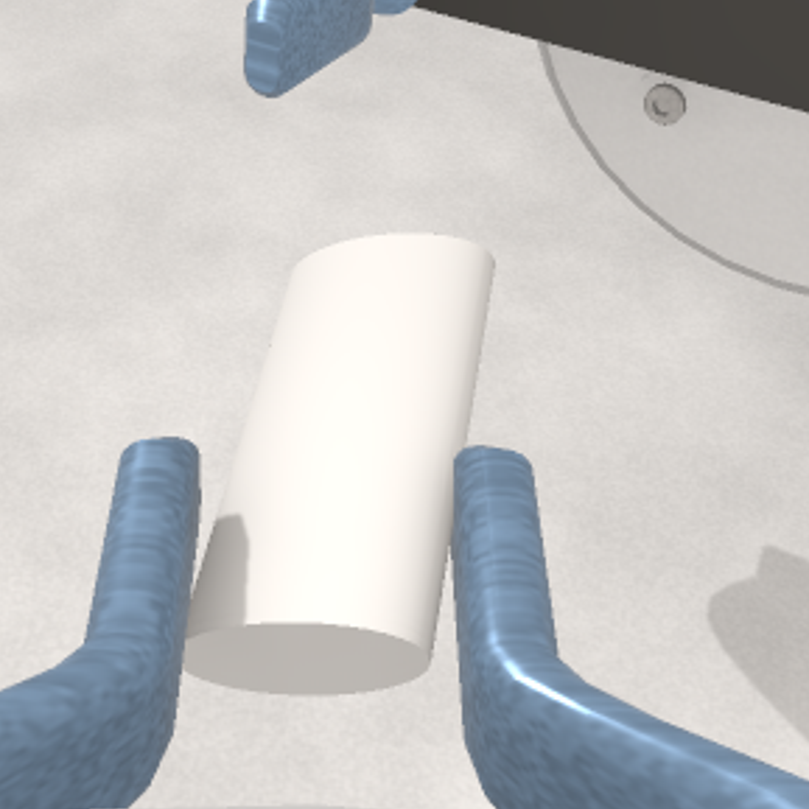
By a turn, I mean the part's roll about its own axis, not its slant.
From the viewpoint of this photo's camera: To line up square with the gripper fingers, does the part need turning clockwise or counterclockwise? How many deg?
20° clockwise

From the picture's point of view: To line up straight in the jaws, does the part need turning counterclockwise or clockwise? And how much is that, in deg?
20° clockwise

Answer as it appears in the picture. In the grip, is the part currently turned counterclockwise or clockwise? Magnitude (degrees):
20° counterclockwise
